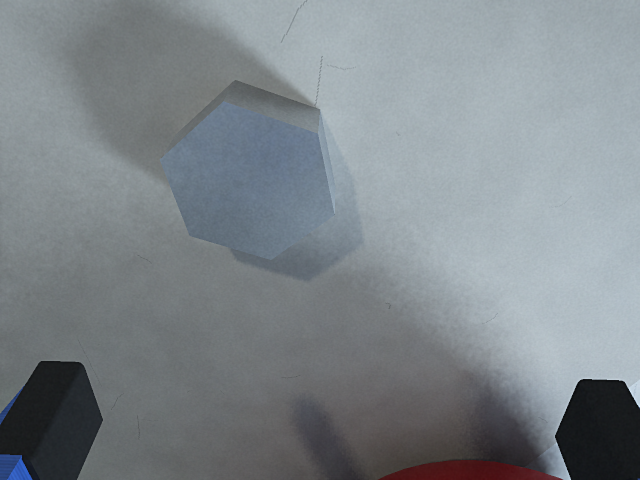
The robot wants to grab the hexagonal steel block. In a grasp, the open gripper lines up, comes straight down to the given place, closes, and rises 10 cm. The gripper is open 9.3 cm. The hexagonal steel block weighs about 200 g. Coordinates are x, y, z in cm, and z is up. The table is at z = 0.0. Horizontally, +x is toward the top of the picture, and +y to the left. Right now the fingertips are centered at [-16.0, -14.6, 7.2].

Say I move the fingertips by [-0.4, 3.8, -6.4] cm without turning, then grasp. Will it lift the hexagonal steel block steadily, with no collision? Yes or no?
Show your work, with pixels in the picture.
Open fingertips: [55, 230] and [359, 239]
Their height above the table: 0.8 cm
Way in: clear.
The fingers overlap it by 0.9 cm from their tips.
They meet a corner or a slope.
That's too steep for friction to hold.
Answer: No

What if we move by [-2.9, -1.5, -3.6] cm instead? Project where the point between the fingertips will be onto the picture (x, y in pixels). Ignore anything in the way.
[383, 367]

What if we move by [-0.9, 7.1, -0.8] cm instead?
[9, 388]

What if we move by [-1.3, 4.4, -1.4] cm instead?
[140, 379]

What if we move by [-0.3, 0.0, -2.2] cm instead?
[329, 331]

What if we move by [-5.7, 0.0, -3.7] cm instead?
[328, 422]

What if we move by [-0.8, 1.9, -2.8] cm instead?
[255, 326]
